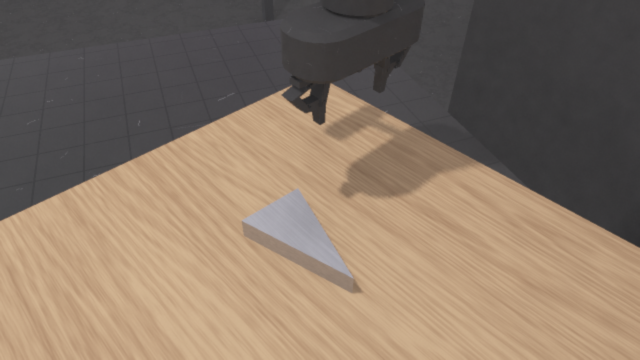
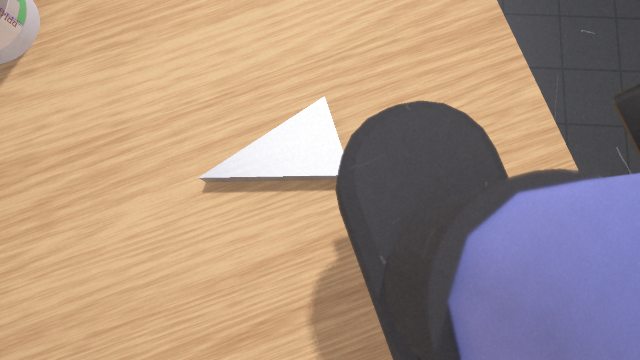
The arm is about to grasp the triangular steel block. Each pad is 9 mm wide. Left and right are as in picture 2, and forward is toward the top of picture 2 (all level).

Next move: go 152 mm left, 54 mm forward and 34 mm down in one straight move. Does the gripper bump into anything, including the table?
No
